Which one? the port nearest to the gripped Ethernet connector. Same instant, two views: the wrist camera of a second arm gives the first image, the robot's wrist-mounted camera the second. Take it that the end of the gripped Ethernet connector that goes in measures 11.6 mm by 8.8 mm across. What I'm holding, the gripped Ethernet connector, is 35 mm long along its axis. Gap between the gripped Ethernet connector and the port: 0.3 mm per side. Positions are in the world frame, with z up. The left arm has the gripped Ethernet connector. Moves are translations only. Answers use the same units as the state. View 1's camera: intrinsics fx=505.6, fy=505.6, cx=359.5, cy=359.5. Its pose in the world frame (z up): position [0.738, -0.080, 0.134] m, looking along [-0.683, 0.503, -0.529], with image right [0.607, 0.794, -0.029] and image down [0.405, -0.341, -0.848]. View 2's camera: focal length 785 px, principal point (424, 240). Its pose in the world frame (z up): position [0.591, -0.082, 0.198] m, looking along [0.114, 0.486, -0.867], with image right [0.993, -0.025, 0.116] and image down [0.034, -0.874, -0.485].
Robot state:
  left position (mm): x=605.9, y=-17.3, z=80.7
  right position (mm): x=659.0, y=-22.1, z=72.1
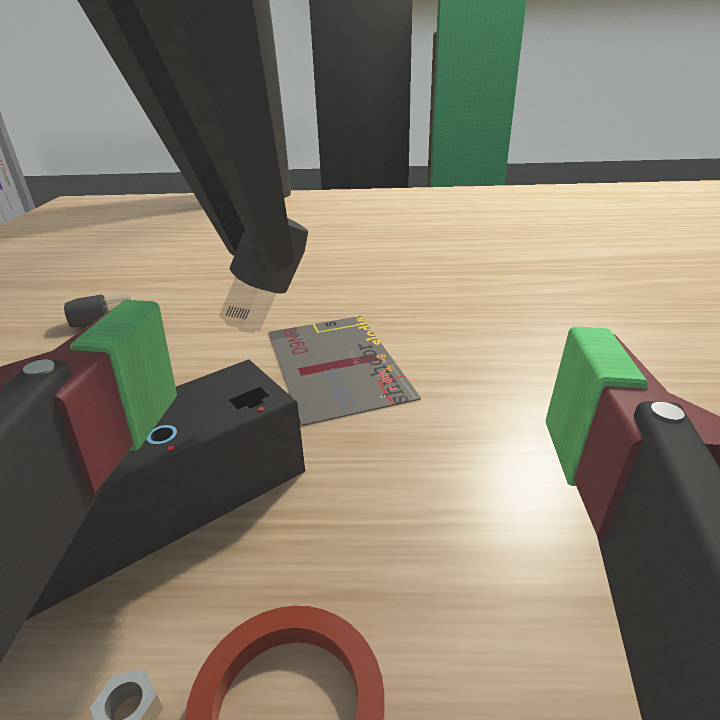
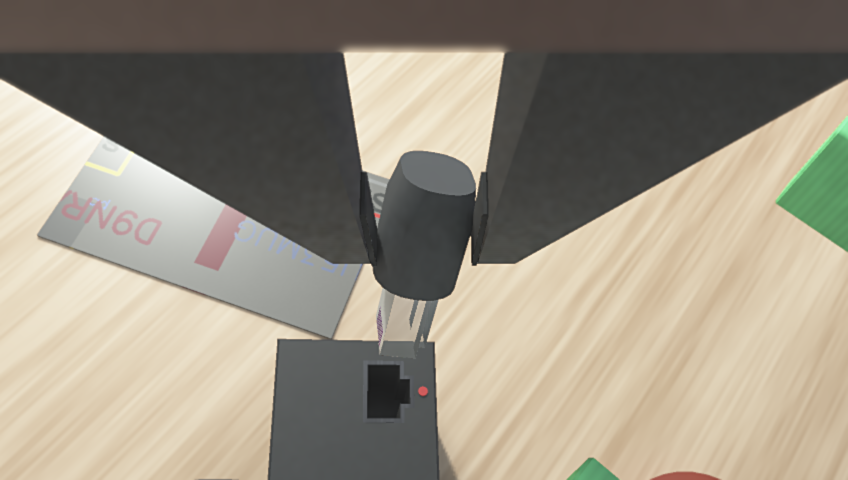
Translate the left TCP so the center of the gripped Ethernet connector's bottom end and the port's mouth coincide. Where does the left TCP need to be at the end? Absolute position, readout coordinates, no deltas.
x=605.8, y=-18.5, z=52.6
